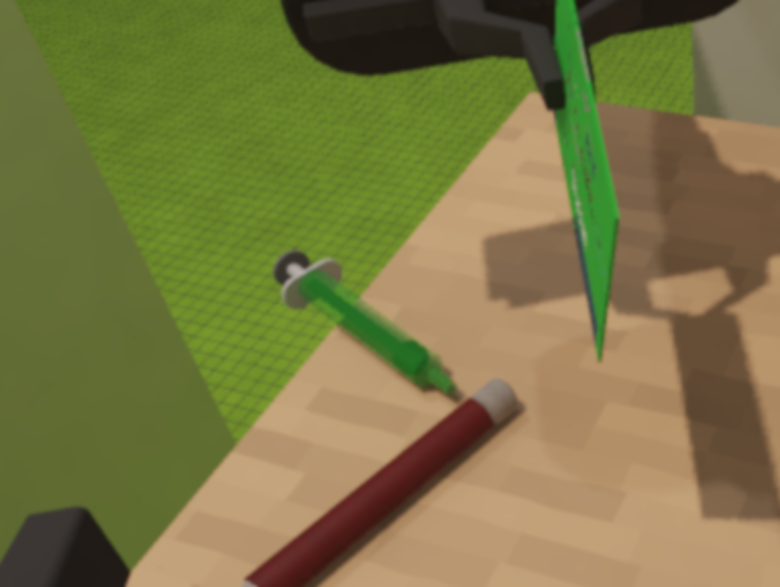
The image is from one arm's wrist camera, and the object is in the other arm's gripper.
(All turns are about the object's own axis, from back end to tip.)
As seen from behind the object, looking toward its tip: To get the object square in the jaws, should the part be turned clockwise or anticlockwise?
clockwise
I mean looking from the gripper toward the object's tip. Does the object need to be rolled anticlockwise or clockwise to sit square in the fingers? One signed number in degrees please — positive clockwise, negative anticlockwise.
6
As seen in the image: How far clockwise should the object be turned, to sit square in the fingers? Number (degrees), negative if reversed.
-6
